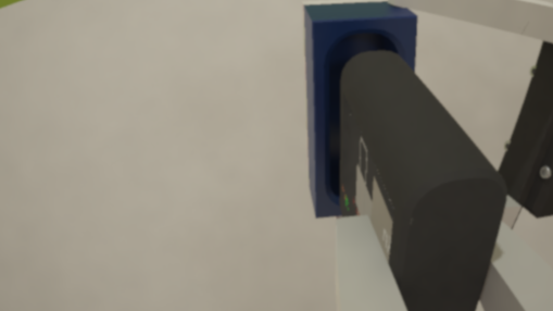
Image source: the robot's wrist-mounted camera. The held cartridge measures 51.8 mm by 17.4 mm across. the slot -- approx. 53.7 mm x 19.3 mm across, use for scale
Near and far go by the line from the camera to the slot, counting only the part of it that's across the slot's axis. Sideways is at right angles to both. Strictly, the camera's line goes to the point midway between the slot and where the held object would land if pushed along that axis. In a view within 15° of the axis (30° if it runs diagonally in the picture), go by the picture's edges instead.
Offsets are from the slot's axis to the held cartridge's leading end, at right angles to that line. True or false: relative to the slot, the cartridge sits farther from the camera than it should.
True
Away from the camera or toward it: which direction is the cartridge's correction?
Toward the camera.
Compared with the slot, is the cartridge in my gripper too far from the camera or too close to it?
It's too far from the camera.
